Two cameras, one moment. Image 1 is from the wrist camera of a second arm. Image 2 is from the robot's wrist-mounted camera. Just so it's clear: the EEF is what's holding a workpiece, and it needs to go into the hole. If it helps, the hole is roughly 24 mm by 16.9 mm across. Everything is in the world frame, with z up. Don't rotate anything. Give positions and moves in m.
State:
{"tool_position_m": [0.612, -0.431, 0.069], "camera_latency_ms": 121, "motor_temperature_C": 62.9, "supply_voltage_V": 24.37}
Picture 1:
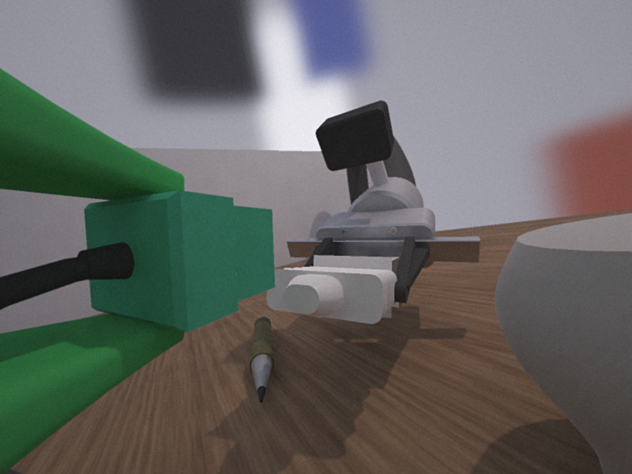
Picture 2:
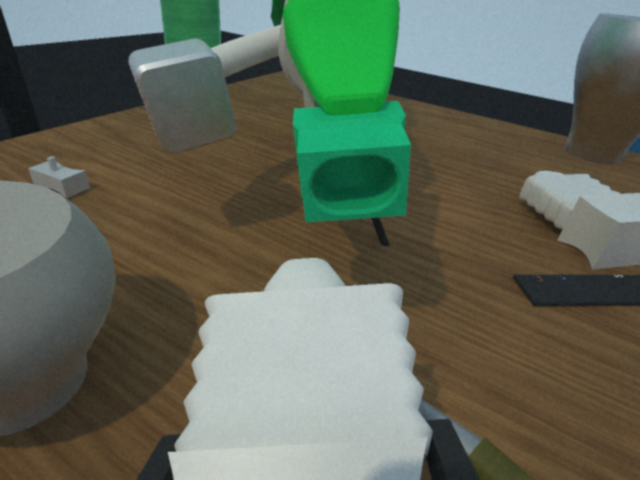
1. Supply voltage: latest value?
24.37 V
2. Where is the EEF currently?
[0.612, -0.431, 0.069]
